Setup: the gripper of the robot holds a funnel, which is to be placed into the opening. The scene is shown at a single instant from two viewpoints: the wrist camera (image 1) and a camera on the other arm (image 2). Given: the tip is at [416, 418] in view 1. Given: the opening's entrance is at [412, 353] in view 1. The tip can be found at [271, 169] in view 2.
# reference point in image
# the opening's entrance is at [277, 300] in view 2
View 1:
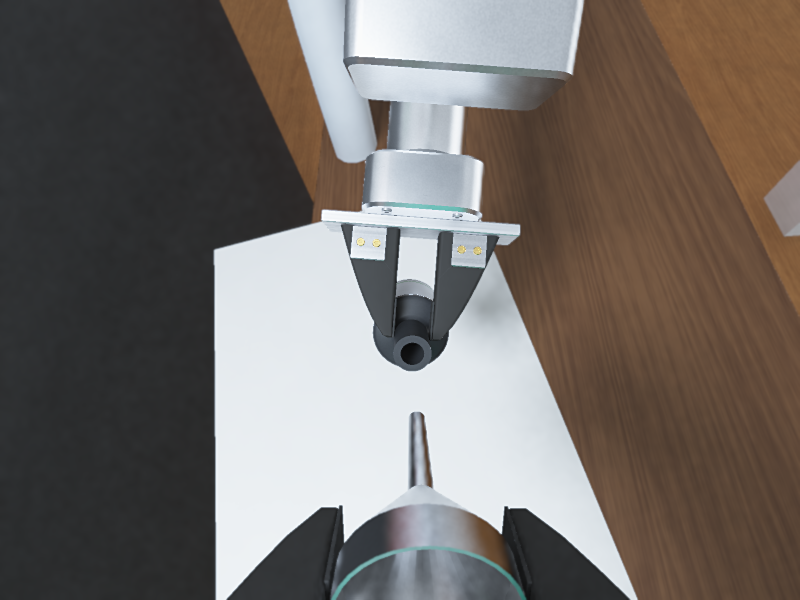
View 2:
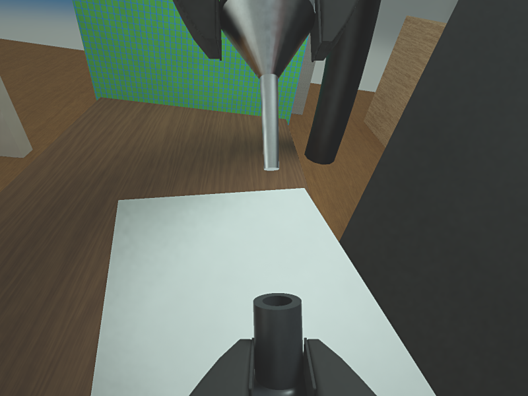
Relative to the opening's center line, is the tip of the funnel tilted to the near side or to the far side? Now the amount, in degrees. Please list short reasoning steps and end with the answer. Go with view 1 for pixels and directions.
Tip at [416, 418]
50 mm back along its center line: [423, 534]
If it were straight, that would be at [424, 525]
The difference has a component of 9.8 px to the far side
At about 3.46 px/mm, that's 9.8 / 3.46 = 2.8 mm
Its rear end leans asin(2.8 / 50) = 3° that way, so its tip points to the near side
=> near side, 3 degrees
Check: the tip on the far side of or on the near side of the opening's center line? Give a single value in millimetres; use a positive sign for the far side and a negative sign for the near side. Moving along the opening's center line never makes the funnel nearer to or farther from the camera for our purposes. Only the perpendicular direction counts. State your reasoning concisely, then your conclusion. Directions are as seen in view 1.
View 1: tip at [416, 418], opening at [412, 353]
View 2: tip at [271, 169], opening at [277, 300]
Let g be the gap along the axis, d the offset away from view 1's camera, and s the offset to the right in view 1
s ≈ 0.0 mm
In view 1 it looks 23.1 mm out along the axis: 0.36 g + 0.93 d = 23.1
In view 2 it looks 49.3 mm out along the axis: 0.95 g + 0.32 d - 0.06 s = 49.3
Solving: g = 50.1 mm, d = 5.5 mm
=> 5.5
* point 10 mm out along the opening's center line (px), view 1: [412, 361]
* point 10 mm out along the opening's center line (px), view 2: [276, 273]
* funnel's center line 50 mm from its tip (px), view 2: [268, 49]
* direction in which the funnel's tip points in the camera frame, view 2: [0.03, 1.00, -0.07]
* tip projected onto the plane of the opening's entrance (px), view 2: [274, 295]
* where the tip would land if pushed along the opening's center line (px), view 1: [413, 364]
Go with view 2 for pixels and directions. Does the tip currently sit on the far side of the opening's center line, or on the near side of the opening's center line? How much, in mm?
far side, 5.5 mm
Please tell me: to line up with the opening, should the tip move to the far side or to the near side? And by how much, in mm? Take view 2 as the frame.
near side, 5.5 mm
